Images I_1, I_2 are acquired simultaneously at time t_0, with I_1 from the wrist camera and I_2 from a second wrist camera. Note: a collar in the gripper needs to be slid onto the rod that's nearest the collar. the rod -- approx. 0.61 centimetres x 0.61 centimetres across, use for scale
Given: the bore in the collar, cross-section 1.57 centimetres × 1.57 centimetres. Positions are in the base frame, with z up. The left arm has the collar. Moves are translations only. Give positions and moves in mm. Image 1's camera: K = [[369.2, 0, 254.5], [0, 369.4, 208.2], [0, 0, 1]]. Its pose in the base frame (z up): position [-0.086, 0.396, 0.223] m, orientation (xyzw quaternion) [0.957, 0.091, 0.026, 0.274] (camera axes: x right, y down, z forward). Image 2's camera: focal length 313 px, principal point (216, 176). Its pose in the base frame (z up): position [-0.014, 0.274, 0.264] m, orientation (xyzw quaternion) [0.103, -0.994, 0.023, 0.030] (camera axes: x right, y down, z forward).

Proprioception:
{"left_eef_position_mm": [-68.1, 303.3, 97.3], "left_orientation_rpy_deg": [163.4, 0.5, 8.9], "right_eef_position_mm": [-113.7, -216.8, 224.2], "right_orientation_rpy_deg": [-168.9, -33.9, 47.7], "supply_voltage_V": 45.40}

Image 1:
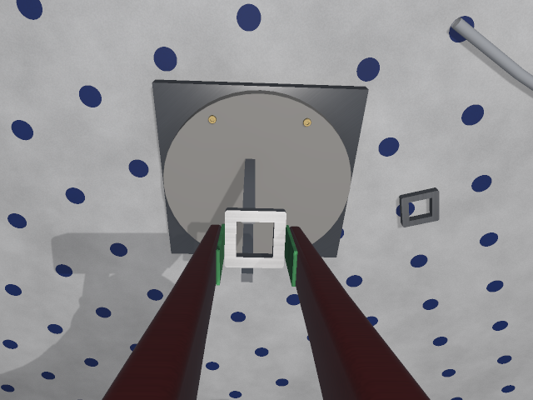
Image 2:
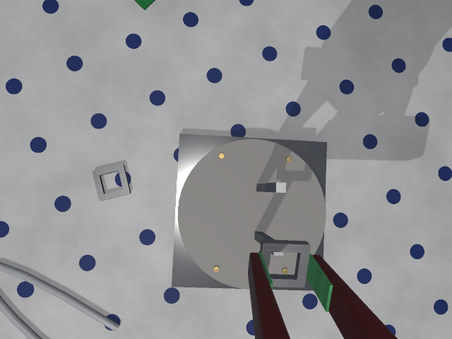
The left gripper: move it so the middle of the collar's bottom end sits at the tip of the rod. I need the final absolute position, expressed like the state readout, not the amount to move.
[-70.5, 300.3, 79.7]
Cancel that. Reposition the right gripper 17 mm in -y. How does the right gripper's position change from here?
[0.0, -17.0, 0.0]
